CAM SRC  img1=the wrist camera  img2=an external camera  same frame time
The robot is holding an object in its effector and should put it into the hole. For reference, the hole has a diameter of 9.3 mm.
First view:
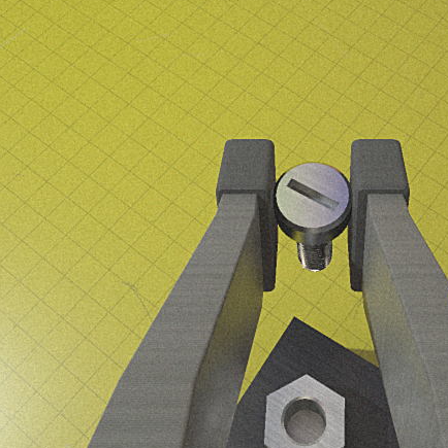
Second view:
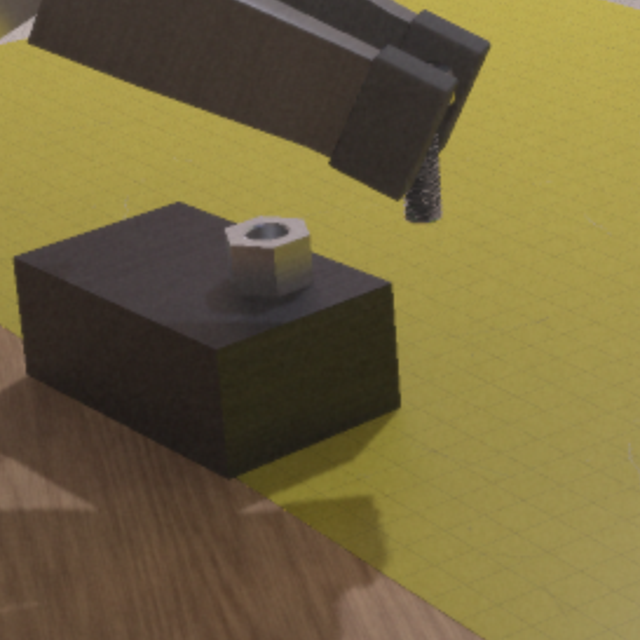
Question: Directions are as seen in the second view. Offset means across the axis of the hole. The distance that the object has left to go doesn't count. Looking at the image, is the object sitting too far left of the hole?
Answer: No
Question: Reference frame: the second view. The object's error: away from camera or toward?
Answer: Toward the camera.
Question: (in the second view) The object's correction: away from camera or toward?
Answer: Away from the camera.
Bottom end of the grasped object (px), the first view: x=315, y=256
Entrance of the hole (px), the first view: x=304, y=420
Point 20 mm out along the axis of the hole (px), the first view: x=303, y=406
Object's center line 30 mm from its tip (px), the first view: x=312, y=198
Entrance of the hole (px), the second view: x=266, y=231
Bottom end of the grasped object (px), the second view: x=423, y=218
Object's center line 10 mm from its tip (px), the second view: x=421, y=172
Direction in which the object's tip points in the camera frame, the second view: [0.08, 0.96, 0.28]
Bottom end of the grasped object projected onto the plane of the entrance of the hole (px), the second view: x=425, y=244
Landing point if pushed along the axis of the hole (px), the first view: x=315, y=264
